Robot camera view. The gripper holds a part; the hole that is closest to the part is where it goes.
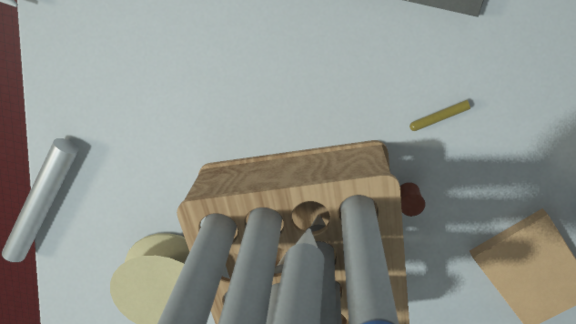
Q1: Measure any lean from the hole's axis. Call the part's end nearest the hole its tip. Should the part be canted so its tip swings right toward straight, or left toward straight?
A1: Left
